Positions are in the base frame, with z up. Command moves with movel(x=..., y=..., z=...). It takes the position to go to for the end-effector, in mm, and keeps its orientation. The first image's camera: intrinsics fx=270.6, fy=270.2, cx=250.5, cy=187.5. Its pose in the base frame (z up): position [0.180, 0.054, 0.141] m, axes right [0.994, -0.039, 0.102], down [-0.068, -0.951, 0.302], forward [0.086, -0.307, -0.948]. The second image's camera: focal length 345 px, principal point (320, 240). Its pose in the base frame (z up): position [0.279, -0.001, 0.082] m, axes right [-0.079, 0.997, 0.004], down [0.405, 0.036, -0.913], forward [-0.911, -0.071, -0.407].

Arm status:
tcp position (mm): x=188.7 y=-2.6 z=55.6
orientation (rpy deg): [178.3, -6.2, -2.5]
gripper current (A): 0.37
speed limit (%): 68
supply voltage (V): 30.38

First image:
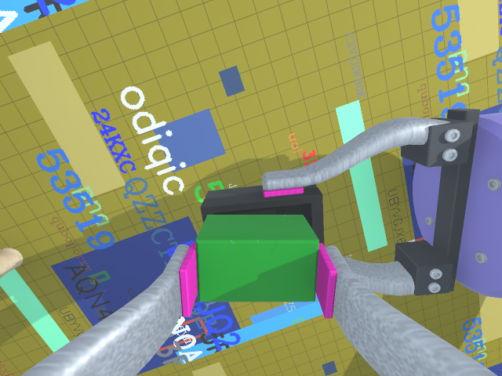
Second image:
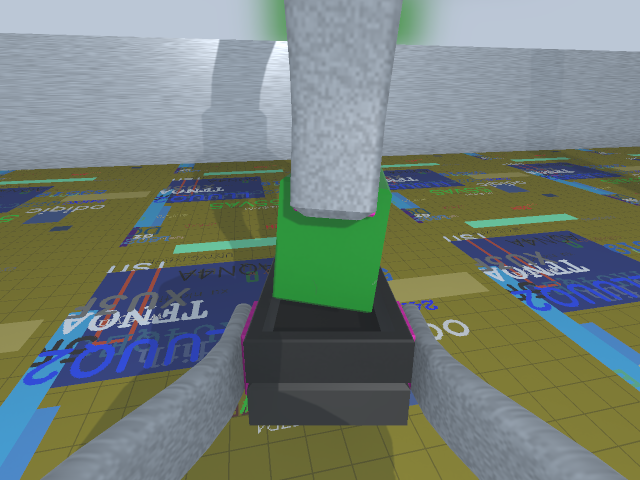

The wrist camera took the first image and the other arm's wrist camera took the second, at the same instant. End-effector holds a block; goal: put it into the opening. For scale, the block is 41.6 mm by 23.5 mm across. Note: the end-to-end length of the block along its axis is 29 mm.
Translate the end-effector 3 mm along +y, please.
movel(x=188.7, y=0.4, z=55.6)
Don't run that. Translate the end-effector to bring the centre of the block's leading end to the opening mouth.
movel(x=193.4, y=-3.2, z=53.8)
